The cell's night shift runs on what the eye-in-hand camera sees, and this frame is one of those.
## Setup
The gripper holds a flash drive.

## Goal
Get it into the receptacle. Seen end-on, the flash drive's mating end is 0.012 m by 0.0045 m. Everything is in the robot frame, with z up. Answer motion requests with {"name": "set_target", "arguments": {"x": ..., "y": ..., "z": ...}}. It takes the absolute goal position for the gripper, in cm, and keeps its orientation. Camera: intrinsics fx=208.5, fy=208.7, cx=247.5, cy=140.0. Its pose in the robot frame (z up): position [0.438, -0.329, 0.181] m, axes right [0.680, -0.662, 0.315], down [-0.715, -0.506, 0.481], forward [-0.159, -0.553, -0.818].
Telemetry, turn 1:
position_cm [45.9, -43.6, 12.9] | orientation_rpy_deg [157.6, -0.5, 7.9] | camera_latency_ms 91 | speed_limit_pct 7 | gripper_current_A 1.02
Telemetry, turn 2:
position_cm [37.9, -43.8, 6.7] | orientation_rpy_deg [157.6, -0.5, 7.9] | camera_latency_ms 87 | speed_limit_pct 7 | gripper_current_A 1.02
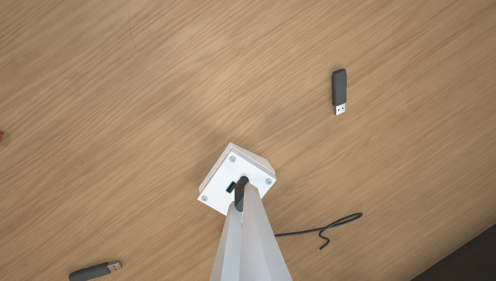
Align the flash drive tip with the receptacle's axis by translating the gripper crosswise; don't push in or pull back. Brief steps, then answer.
Now at [37.9, -43.8, 6.7]
Move by [-1.7, -0.2, 0.0]
x: 37.9 - 1.7 = 36.2
y: -43.8 - 0.2 = -44.0
z: 6.7 + 0.0 = 6.7
Final answer: {"name": "set_target", "arguments": {"x": 36.2, "y": -44.0, "z": 6.7}}
